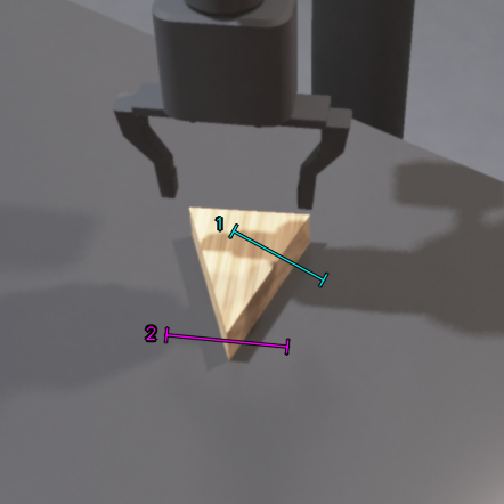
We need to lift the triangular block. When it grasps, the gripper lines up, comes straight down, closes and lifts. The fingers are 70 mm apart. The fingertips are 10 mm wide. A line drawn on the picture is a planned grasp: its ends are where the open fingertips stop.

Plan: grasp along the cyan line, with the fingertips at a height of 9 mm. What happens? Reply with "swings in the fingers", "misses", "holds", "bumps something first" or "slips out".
bumps something first
